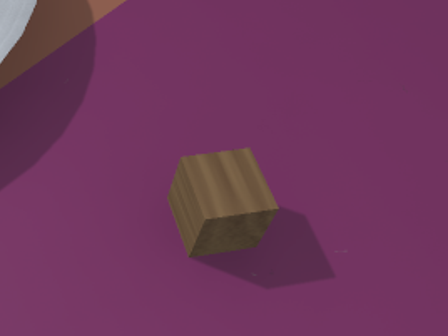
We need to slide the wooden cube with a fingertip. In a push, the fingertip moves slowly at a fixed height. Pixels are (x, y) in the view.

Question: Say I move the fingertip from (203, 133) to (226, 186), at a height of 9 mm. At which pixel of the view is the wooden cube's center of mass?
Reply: (219, 202)

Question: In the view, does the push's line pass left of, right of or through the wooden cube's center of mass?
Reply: Right of it

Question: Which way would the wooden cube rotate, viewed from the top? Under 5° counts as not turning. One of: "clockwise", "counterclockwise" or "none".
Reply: clockwise
